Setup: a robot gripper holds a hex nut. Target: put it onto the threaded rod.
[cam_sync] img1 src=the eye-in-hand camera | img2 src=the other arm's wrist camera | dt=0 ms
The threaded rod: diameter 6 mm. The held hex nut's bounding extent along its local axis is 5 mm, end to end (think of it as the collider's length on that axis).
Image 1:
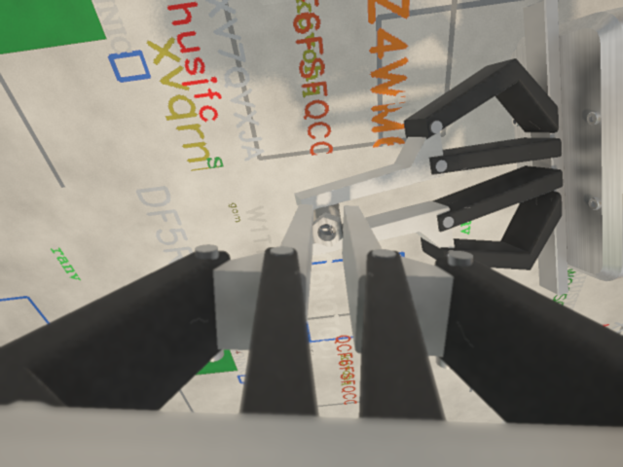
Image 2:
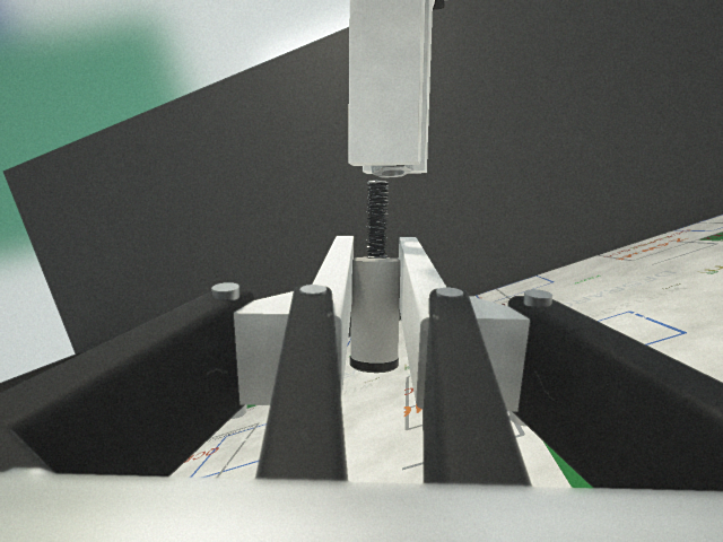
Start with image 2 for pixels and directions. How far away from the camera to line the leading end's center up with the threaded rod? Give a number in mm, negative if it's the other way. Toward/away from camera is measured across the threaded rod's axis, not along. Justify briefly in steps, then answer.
Image 2: leading end at (392, 173), threaded rod at (378, 181)
Image 1: leading end at (328, 227), threaded rod at (324, 236)
Let g be the gap along the axis, d the offset away from image 2's camera, and s the offset to the right in image 2
s ≈ 3.8 mm
In image 2 it looks 2.3 mm out along the axis: 0.99 g - 0.12 d = 2.3
In image 1 it looks 1.3 mm across the axis (right is positive): -0.99 d - 0.16 s = 1.3
Solving: g = 2.1 mm, d = -1.9 mm
Answer: 1.9
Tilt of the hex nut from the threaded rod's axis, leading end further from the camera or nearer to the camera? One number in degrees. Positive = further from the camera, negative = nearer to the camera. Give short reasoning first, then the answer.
Leading end at (392, 173)
10 mm back along its center line: (390, 136)
If it were straight, that would be at (393, 134)
The difference has a component of 1.0 px further from the camera
At about 0.82 px/mm, that's 1.0 / 0.82 = 1.2 mm
Its rear end leans asin(1.2 / 10) = 7° that way, so its leading end points nearer to the camera
Answer: -7
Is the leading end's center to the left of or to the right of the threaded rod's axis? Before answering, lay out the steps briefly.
Leading end at (392, 173), threaded rod at (378, 181)
Gap along the axis ≈ 2.1 mm
Pushed straight on, it lands at (392, 180)
Its miss has a component of 14.1 px to the right
Scale that way ≈ 3.73 px/mm
Offset = 14.1 / 3.73 = 3.8 mm
Answer: Right
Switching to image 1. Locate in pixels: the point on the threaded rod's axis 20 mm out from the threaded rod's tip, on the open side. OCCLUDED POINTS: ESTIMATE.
(324, 256)
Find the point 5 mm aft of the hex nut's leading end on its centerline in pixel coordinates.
(326, 232)
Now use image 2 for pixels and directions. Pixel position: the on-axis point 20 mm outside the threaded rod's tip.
(379, 106)
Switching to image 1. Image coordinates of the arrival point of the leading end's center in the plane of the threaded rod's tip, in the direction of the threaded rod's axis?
(328, 225)
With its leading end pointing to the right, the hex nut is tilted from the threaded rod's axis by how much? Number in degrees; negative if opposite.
6
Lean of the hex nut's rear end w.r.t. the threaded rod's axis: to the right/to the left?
Left
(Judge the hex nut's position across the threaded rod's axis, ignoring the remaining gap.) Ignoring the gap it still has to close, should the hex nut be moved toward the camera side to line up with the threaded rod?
No
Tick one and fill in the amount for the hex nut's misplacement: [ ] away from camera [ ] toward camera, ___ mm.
Toward camera, 4.0 mm
